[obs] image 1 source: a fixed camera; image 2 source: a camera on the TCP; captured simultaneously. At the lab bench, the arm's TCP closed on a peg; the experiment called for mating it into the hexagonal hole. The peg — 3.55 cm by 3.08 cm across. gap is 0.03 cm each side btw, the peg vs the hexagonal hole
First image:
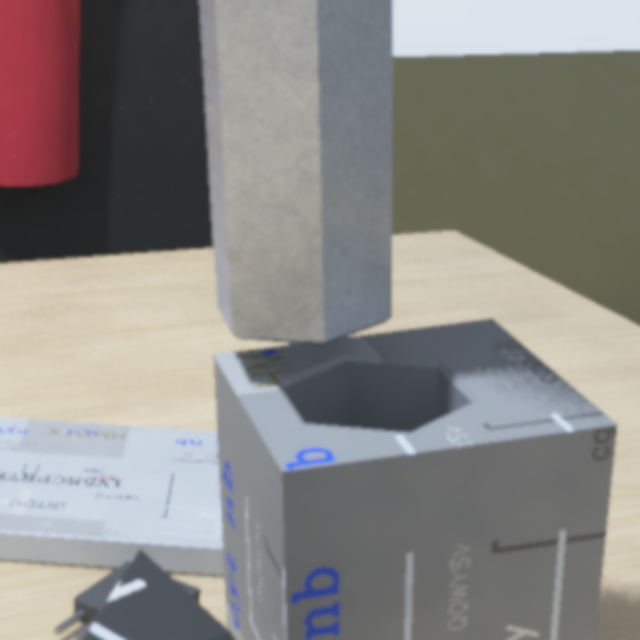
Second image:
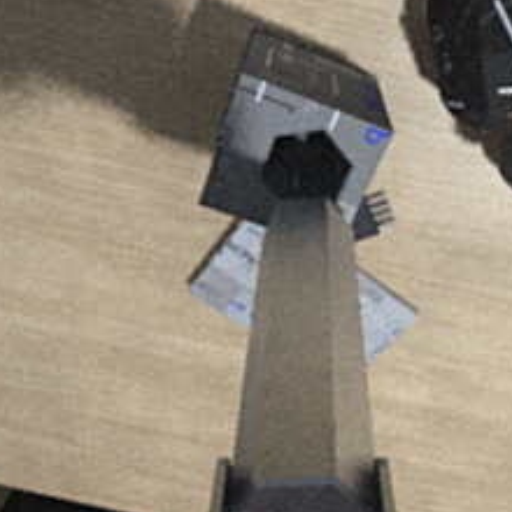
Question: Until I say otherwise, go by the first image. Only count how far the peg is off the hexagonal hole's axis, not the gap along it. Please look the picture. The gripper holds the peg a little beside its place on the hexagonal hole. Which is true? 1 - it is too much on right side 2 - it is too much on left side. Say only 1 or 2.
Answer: 2
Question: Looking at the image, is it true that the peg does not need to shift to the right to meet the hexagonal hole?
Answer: No
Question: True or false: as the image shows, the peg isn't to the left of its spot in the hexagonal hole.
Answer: False
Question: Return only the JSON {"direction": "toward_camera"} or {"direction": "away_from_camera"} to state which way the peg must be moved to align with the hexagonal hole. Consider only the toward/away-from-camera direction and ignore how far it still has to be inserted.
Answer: {"direction": "toward_camera"}
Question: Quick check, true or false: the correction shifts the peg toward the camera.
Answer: True
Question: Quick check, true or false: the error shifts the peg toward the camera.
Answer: False
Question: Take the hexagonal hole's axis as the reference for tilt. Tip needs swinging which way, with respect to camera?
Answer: Away from the camera.
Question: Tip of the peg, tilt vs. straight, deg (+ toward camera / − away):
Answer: 2°
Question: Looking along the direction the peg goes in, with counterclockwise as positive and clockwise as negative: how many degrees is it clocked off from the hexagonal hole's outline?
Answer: -3°
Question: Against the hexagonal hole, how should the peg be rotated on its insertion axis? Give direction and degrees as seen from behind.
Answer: Anticlockwise 3°
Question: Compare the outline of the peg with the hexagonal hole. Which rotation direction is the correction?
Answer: Counterclockwise
